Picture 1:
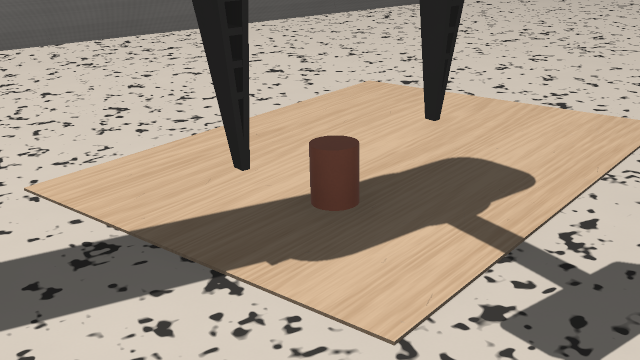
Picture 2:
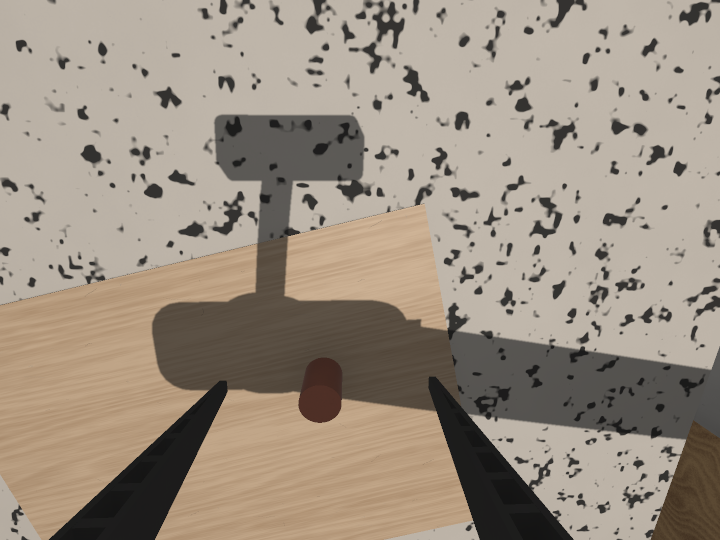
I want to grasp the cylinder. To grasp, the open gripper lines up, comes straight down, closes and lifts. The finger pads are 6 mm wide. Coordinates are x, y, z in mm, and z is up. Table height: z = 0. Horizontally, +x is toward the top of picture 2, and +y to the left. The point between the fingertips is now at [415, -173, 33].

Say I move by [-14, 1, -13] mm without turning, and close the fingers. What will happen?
It's held firmly, and lifts cleanly.
